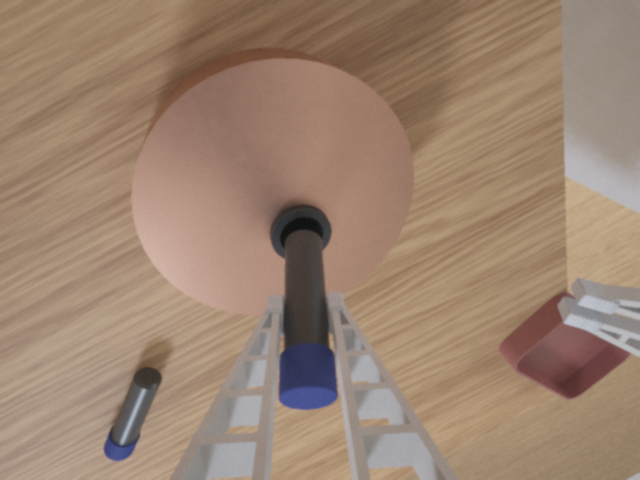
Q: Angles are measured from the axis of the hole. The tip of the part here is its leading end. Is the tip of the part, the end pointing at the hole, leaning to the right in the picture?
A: Yes

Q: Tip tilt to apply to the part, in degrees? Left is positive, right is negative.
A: +16°

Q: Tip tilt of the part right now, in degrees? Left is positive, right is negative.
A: -16°

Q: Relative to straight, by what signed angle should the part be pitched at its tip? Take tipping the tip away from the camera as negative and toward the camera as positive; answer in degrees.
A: -9°
